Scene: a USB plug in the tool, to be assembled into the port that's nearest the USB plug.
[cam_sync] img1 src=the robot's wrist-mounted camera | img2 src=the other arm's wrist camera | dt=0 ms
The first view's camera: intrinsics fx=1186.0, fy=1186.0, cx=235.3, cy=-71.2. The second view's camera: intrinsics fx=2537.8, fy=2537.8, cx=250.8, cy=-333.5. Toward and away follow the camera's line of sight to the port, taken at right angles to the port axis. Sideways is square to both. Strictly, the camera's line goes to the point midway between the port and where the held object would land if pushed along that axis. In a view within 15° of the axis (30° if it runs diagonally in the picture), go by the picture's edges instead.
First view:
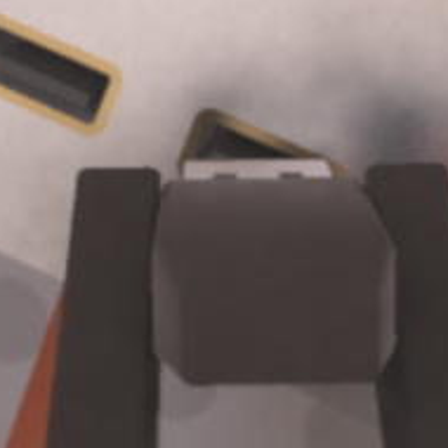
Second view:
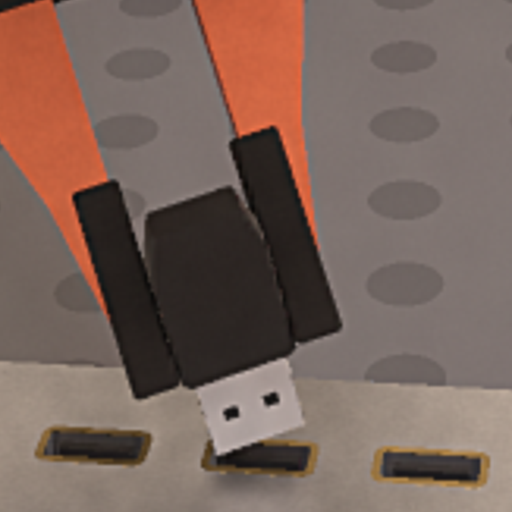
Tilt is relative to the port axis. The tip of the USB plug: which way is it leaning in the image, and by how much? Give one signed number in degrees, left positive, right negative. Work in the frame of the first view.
9°
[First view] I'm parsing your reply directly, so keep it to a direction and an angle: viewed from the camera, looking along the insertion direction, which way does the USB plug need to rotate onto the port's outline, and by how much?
clockwise 23°
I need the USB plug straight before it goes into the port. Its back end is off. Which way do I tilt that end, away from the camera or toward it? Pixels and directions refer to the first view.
Away from the camera.
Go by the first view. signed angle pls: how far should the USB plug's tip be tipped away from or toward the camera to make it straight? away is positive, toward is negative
-6°
